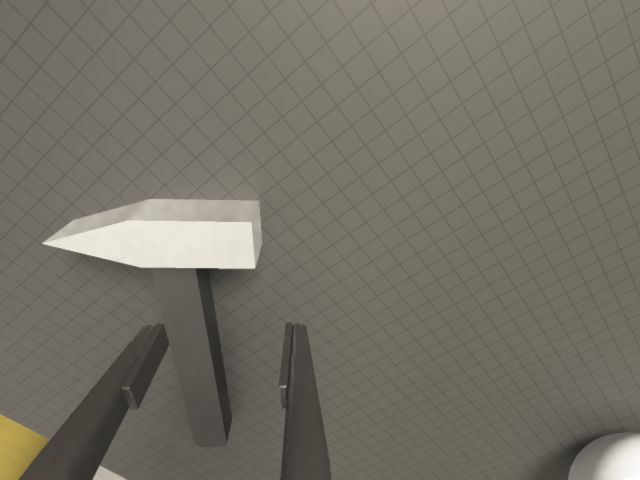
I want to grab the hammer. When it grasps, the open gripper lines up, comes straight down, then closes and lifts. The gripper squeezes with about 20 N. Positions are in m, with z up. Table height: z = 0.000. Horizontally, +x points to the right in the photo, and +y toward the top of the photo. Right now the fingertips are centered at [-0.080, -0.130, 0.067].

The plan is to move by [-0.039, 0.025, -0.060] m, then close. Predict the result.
A finger hits the hammer on the way in.
